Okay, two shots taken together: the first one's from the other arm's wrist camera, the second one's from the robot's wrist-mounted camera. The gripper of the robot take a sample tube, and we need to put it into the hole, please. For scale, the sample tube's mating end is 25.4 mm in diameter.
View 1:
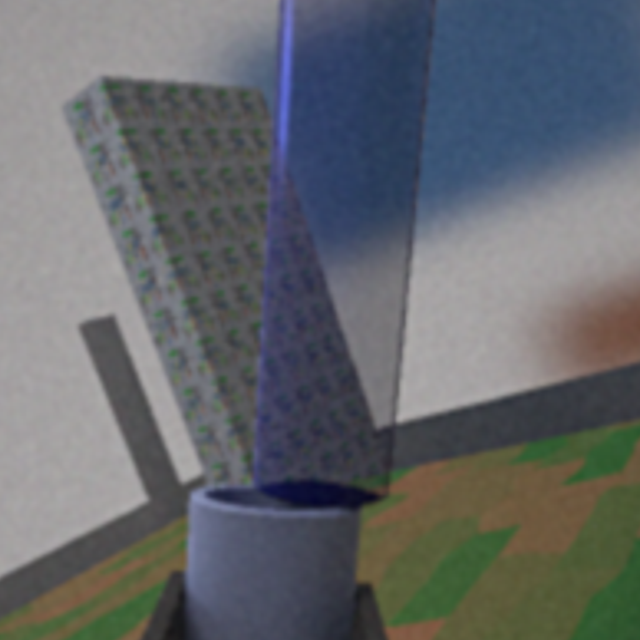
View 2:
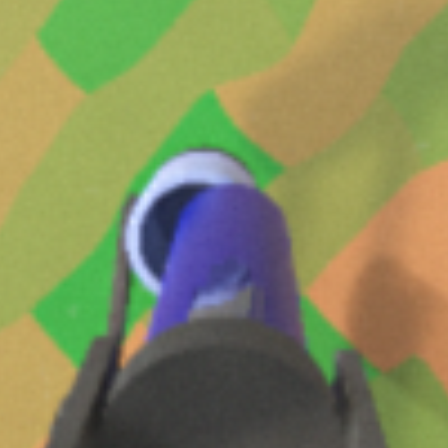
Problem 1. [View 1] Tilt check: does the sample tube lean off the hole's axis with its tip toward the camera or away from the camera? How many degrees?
Away, 4 deg
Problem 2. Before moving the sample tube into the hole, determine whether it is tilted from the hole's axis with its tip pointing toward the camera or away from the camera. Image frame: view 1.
Away
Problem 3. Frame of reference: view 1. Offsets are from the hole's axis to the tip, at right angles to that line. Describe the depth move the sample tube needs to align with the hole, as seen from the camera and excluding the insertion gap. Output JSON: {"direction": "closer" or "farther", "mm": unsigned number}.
{"direction": "closer", "mm": 2.1}
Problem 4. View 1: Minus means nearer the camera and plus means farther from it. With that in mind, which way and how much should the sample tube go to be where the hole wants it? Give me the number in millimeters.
-2.1 mm
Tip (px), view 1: (320, 493)
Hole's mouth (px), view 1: (277, 497)
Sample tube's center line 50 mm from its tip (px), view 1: (341, 211)
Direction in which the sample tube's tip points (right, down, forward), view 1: [-0.07, 0.97, 0.23]
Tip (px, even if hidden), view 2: (233, 237)
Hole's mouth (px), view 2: (197, 239)
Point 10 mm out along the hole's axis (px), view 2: (195, 247)
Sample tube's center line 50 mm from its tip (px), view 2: (229, 300)
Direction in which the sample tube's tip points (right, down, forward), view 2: [-0.05, -0.23, 0.97]
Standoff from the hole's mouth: 1.1 mm
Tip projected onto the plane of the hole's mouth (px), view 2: (233, 236)
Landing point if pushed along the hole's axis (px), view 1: (320, 499)
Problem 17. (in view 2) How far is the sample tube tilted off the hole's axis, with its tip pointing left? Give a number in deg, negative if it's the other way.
-1
